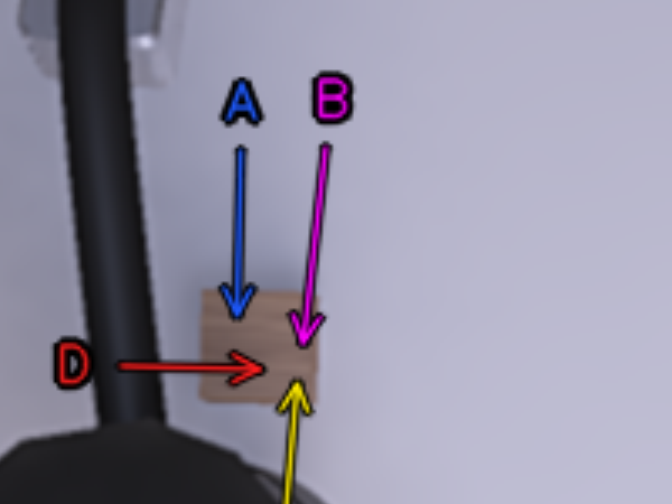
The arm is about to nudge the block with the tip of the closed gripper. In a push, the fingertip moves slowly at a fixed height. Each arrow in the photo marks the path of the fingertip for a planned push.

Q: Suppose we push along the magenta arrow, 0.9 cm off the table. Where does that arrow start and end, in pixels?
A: From [325, 147] to [303, 342]

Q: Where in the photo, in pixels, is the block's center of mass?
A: [259, 347]

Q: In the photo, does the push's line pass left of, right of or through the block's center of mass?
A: Right of it

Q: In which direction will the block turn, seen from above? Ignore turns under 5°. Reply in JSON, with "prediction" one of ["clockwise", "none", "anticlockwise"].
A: {"prediction": "clockwise"}
